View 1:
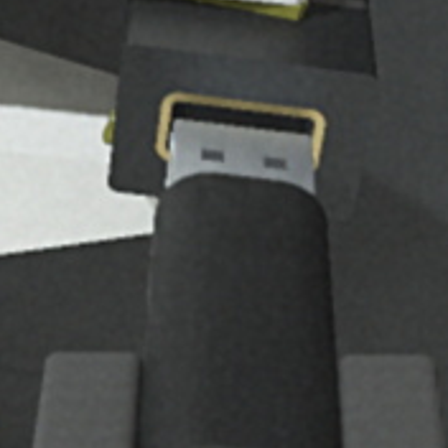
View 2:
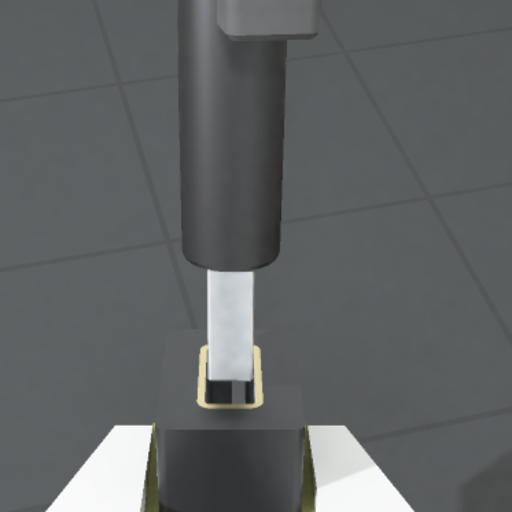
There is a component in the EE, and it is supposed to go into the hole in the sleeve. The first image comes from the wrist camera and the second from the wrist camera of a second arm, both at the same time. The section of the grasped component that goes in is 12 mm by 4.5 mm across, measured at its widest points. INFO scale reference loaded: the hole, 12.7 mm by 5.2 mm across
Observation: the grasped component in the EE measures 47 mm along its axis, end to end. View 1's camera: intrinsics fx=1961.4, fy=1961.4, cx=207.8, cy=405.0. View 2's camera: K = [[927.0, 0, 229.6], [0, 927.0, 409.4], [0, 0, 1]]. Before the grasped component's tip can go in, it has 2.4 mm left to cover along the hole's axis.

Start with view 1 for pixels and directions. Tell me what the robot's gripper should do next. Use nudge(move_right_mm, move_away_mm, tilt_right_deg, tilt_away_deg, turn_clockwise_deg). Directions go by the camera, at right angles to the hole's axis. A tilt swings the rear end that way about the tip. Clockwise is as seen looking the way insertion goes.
nudge(0.0, 0.0, 0, 0, 0)
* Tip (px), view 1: (240, 149)
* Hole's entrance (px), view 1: (240, 135)
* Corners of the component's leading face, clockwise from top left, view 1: (174, 117), (313, 134), (304, 180), (167, 163)
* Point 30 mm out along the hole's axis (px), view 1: (239, 329)
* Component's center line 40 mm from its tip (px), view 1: (240, 432)
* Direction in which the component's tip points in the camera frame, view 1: [0.01, -0.60, 0.80]
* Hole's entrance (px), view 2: (230, 374)
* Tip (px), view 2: (230, 354)
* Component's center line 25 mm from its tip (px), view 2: (231, 111)
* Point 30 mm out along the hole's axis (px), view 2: (230, 82)
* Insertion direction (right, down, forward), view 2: [0.00, 0.86, 0.51]
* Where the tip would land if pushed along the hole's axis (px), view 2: (230, 374)
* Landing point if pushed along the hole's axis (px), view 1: (240, 135)
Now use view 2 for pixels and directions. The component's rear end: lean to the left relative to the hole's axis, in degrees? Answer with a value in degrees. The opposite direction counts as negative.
0
